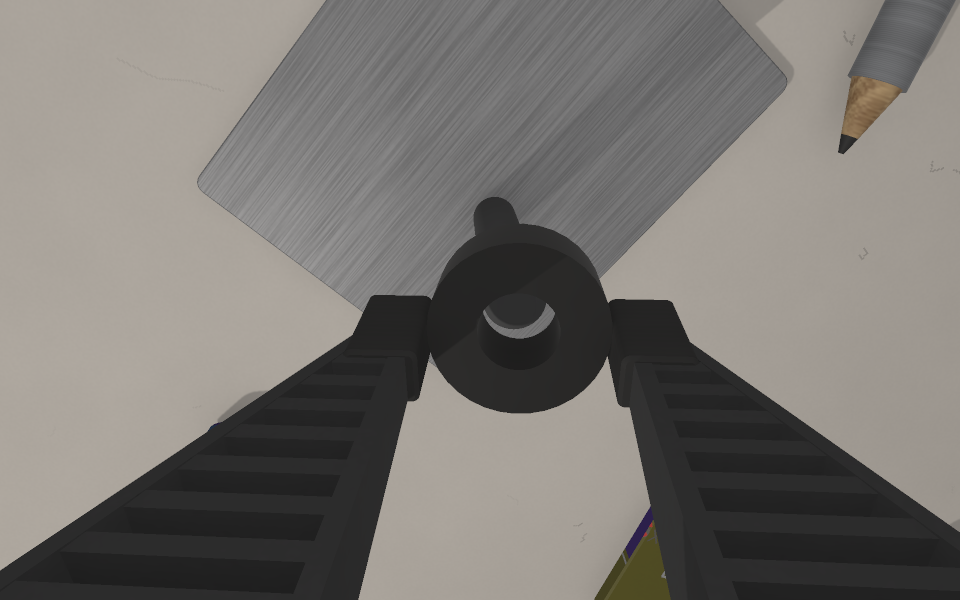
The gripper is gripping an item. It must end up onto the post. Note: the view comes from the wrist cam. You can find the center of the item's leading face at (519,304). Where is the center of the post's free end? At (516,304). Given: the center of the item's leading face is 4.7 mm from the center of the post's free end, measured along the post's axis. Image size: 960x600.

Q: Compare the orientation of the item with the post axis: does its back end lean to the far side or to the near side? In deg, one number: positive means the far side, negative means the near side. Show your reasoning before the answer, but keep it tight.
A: Leading end at (519,304)
10 mm back along its center line: (518,331)
If it were straight, that would be at (526,333)
The difference has a component of 3.0 px to the near side
At about 7.11 px/mm, that's 3.0 / 7.11 = 0.4 mm
Its back end leans asin(0.4 / 10) = 2° that way, so its leading end points to the far side
Final answer: -2

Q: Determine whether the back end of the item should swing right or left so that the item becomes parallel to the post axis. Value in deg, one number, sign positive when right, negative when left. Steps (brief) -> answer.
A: Leading end at (519,304)
10 mm back along its center line: (518,331)
If it were straight, that would be at (526,333)
The difference has a component of 7.4 px left
At about 7.83 px/mm, that's 7.4 / 7.83 = 0.9 mm
Its back end leans asin(0.9 / 10) = 5° that way, so its leading end points right
Final answer: 5

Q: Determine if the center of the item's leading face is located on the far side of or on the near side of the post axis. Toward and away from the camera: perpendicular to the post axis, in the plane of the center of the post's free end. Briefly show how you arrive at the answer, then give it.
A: Leading end at (519,304), post at (516,304)
Gap along the axis ≈ 4.7 mm
Pushed straight on, it lands at (516,292)
Its miss has a component of 11.5 px to the near side
Scale that way ≈ 6.19 px/mm
Offset = 11.5 / 6.19 = 1.9 mm
Final answer: near side
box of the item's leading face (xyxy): [437, 223, 602, 377]
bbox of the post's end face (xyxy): [495, 285, 536, 323]
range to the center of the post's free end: 9.6 cm
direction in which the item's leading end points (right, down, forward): [0.06, -0.35, 0.94]
